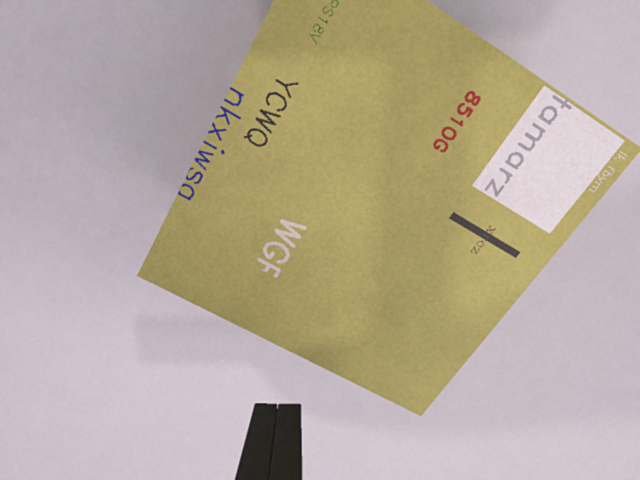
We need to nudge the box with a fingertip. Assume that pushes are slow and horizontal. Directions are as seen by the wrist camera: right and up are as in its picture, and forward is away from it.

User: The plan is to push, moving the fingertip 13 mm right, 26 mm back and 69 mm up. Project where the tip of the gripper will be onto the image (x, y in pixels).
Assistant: [327, 162]

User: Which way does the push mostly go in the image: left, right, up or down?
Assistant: up

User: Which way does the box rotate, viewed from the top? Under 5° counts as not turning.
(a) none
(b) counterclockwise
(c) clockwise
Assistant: c
